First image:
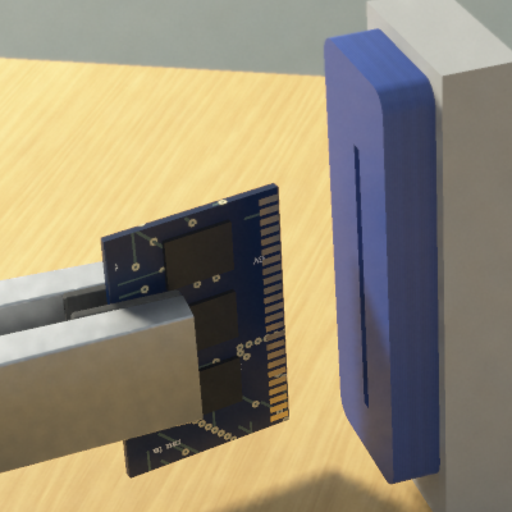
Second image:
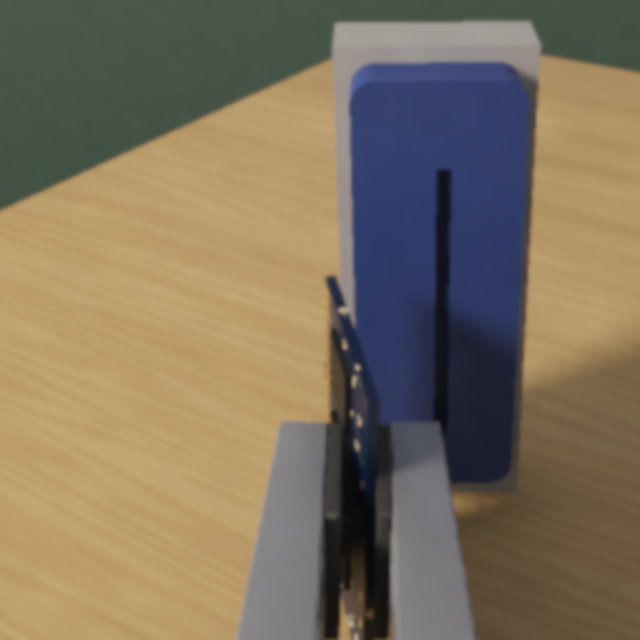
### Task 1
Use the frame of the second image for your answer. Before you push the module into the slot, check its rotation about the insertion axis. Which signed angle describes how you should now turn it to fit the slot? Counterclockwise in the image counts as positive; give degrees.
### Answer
+2°
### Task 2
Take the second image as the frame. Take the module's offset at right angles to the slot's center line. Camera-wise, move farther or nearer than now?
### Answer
Nearer
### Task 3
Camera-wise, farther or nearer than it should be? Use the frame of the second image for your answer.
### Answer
Farther
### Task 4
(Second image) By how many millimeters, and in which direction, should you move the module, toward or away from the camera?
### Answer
13 mm toward the camera
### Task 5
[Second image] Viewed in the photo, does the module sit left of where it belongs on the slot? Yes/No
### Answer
Yes
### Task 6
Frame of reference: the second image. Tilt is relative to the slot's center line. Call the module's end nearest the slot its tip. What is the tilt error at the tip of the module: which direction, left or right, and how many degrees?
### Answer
Left, 11°
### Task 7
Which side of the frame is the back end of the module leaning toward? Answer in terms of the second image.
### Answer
Right
